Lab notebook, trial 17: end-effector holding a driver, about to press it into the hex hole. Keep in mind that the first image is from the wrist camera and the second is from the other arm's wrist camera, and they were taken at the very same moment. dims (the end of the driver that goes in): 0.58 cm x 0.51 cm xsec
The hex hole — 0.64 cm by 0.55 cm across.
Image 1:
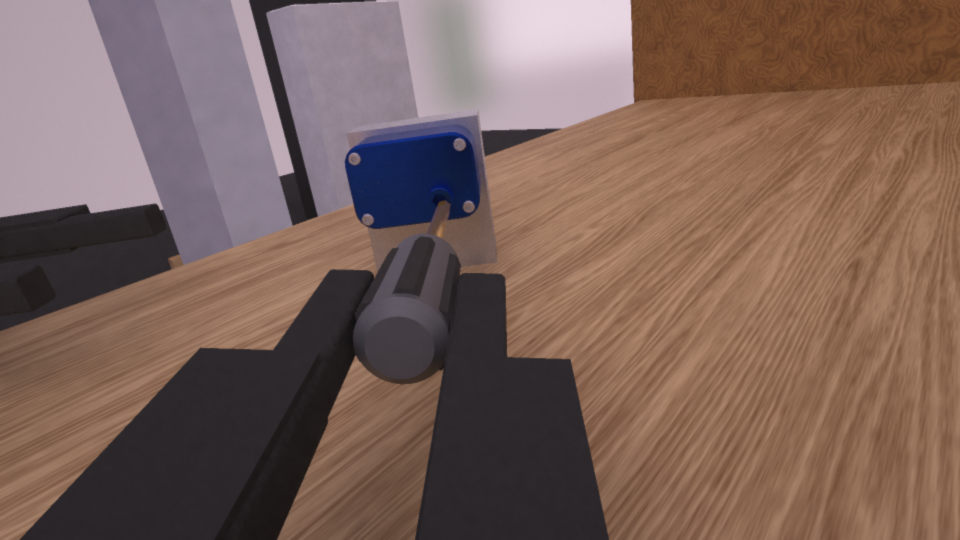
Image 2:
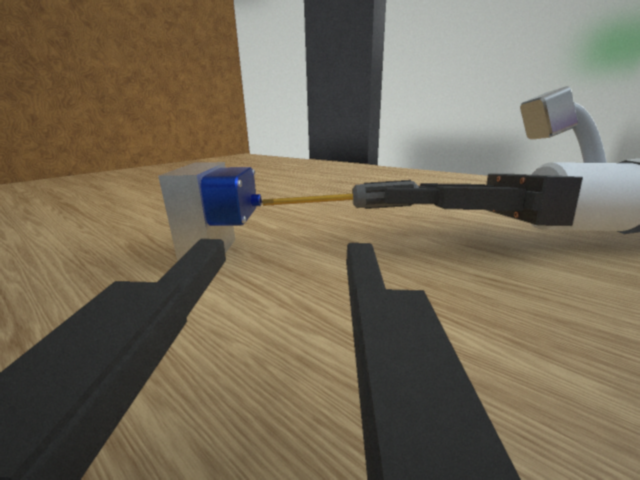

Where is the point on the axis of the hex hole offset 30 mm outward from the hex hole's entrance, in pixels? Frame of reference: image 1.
(432, 220)
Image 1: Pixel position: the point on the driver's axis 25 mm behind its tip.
(439, 220)
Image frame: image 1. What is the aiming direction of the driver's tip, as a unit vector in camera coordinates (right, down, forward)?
[0.01, -0.33, 0.94]
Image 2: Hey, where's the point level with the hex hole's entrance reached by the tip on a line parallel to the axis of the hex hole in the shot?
(261, 202)
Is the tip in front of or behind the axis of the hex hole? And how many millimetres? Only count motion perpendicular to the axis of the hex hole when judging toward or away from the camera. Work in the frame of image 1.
2 mm behind
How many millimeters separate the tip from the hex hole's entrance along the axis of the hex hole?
1 mm
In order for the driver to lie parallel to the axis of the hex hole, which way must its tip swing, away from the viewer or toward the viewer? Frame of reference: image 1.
Toward
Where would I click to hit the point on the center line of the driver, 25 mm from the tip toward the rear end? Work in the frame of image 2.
(291, 200)
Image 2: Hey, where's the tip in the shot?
(262, 202)
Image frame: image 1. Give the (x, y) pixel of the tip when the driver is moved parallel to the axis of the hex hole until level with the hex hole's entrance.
(444, 205)
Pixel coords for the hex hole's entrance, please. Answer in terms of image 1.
(439, 200)
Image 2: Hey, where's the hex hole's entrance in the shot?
(260, 200)
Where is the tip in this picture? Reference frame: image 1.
(444, 206)
